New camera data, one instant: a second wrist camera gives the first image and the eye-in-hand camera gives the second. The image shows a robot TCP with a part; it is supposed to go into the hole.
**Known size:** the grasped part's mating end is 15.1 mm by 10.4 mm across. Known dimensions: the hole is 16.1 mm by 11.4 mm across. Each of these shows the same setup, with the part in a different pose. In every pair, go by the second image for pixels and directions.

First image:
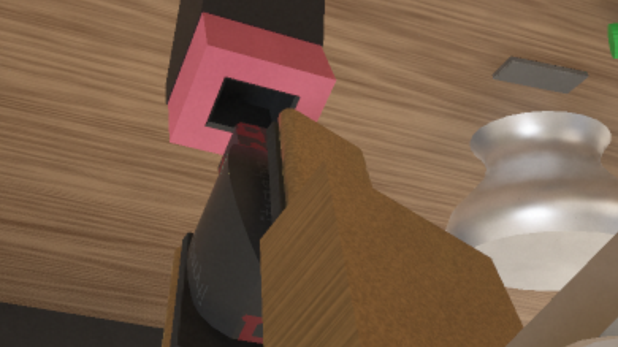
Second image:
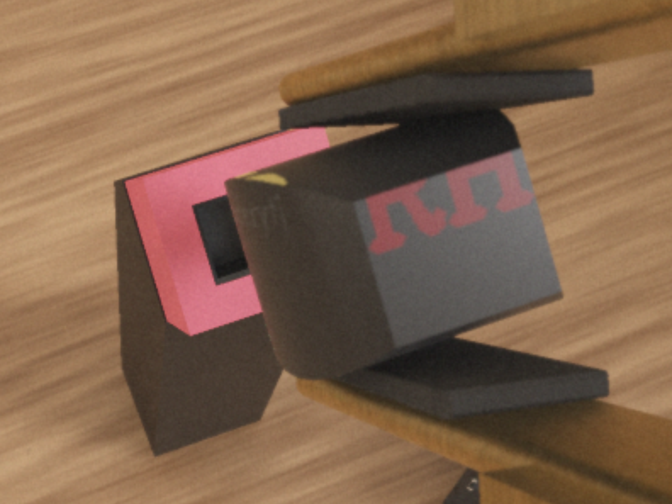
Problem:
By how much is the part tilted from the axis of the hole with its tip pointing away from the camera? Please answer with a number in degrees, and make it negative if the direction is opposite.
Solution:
0.1
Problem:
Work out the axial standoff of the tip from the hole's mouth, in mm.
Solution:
12 mm

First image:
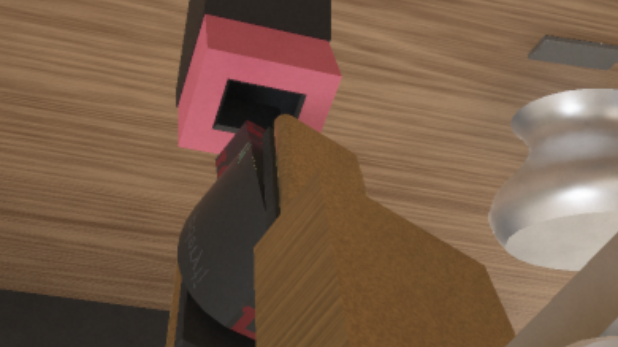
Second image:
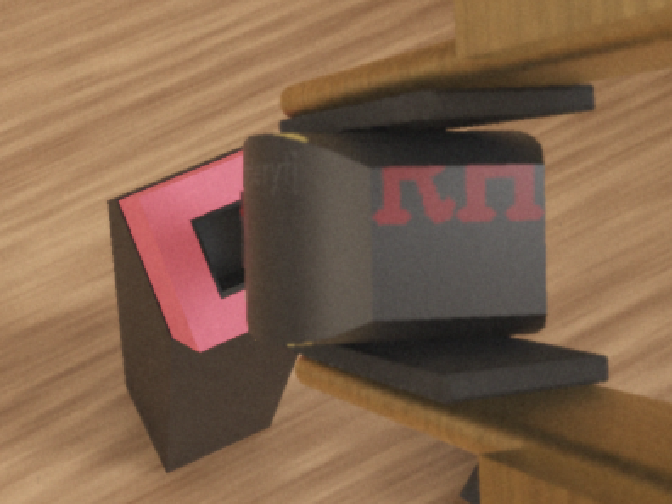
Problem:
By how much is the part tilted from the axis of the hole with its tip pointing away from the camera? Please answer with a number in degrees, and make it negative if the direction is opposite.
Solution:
1.1
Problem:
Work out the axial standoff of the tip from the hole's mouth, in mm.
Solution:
10 mm
